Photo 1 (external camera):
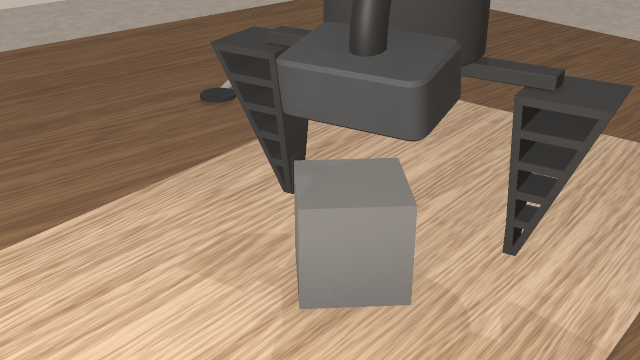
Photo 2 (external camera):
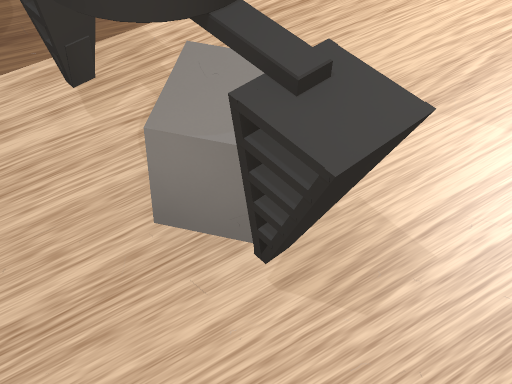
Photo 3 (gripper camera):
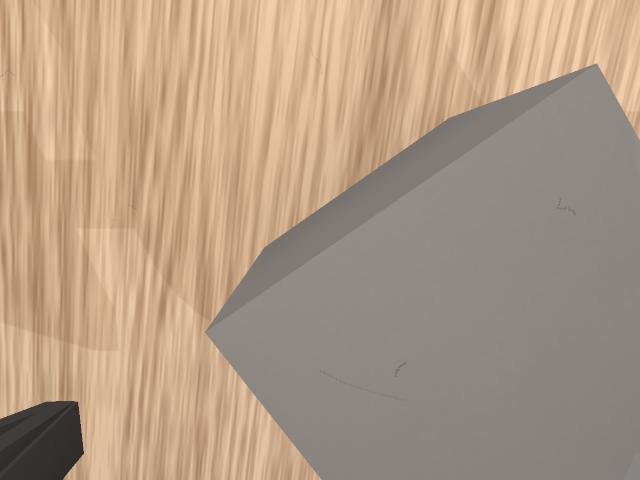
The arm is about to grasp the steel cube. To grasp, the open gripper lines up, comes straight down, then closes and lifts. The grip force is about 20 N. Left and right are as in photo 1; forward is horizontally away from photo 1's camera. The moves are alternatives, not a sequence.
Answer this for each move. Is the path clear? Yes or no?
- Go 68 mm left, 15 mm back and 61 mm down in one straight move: No
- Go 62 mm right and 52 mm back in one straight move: No
